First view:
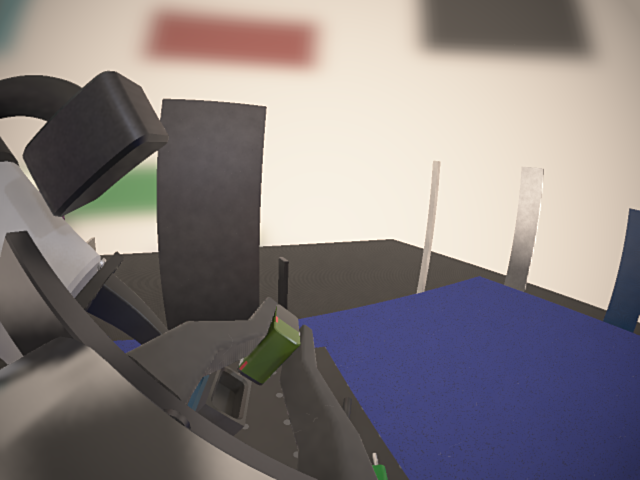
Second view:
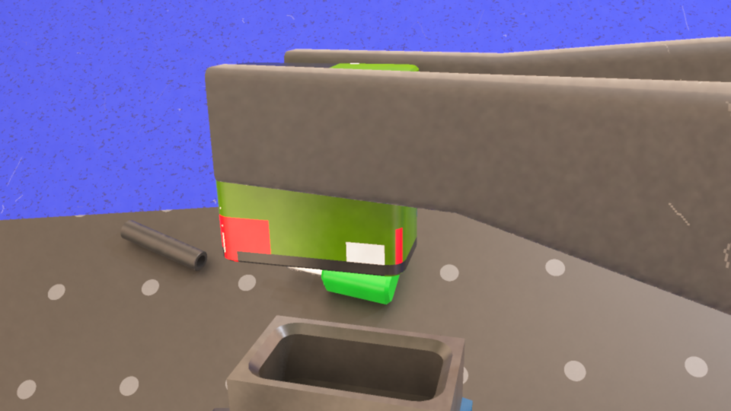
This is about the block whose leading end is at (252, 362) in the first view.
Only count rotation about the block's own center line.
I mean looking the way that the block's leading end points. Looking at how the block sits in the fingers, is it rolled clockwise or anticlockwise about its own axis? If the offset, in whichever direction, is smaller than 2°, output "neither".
anticlockwise
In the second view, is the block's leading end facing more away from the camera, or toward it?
away
